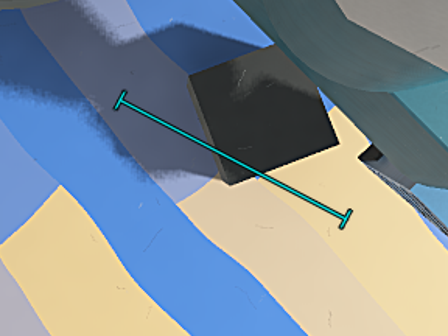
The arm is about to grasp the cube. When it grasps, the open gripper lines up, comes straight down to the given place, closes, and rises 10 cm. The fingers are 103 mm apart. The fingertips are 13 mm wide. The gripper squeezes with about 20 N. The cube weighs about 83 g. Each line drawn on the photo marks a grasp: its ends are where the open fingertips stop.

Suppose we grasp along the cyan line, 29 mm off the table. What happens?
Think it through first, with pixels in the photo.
Open fingertips: [120, 100] and [345, 219]
Way in: clear.
The fingers overlap it by 17 mm from their tips.
They meet a corner or a slope.
That's too steep for friction to hold.
Answer: It slips out as the fingers close.
